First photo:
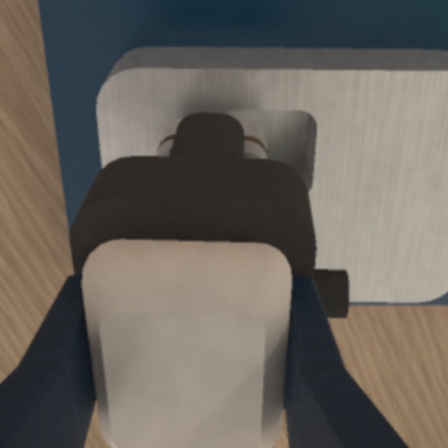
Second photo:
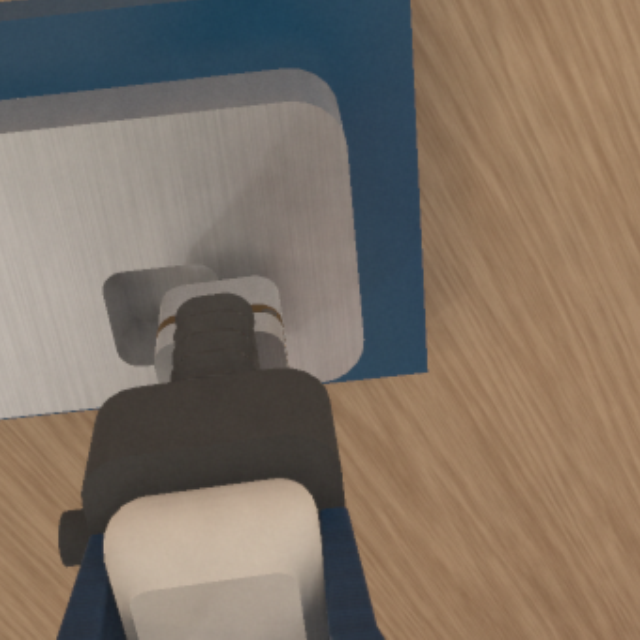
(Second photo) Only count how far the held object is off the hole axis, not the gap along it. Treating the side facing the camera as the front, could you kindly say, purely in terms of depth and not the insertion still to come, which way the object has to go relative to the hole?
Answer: Toward the back
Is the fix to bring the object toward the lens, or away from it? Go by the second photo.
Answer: Away from the lens, 2.8 mm.
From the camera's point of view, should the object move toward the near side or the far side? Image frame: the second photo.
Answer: Toward the far side.
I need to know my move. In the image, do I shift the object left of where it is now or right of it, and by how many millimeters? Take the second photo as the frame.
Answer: Left of it, 13.1 mm
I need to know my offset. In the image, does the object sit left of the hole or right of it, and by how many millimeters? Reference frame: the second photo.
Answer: Right of it, 13.1 mm
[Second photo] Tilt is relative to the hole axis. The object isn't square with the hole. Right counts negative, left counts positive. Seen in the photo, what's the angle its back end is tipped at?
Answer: -2°
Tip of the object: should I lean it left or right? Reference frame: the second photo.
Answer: Right.
